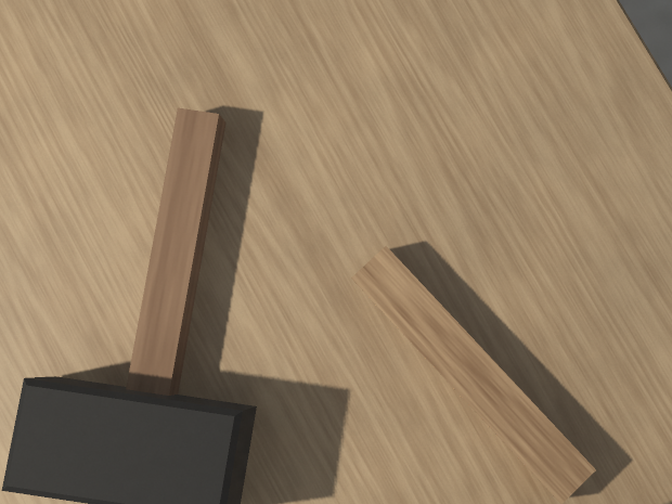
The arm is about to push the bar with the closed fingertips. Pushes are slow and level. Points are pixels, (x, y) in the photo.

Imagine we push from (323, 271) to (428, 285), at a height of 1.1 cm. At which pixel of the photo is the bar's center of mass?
(471, 372)

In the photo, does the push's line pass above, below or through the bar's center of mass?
Above it

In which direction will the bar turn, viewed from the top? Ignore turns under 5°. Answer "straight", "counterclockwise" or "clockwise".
clockwise
